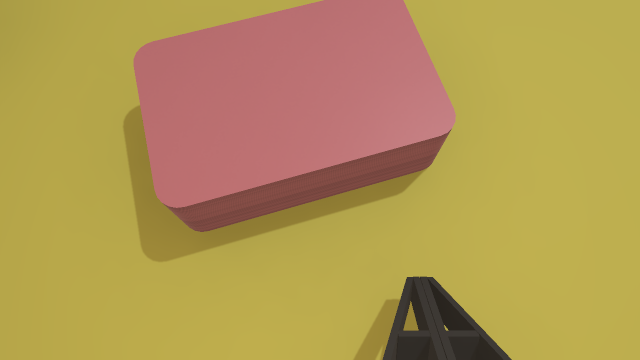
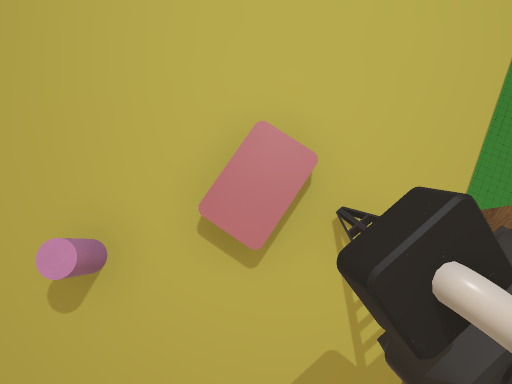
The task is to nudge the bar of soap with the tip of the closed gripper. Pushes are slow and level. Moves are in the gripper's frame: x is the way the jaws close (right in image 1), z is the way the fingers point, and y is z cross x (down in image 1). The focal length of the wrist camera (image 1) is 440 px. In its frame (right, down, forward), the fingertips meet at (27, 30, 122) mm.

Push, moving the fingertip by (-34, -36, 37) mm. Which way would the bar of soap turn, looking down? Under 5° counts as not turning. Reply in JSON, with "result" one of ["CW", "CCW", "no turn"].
{"result": "no turn"}
